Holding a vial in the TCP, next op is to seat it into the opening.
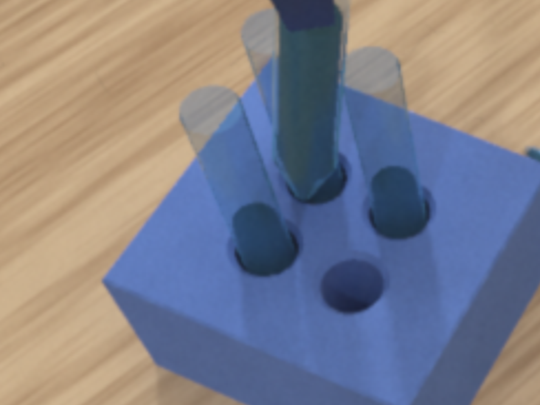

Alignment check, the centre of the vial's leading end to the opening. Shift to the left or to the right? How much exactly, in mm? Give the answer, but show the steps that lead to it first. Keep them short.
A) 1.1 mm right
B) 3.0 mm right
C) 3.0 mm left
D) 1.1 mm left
Leading end at (303, 194), opening at (351, 282)
Gap along the axis ≈ 23.1 mm
Pushed straight in, it lands at (333, 285)
Its miss has a component of 18.2 px to the left
Scale that way ≈ 6.13 px/mm
Offset = 18.2 / 6.13 = 3.0 mm
Answer: B
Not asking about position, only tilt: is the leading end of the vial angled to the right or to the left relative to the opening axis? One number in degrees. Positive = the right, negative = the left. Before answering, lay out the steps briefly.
Leading end at (303, 194)
20 mm back along its center line: (307, 91)
If it were straight, that would be at (270, 92)
The difference has a component of 36.4 px to the right
At about 7.81 px/mm, that's 36.4 / 7.81 = 4.7 mm
Its back end leans asin(4.7 / 20) = 14° that way, so its leading end points to the left
Answer: -14
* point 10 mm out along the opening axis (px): (340, 245)
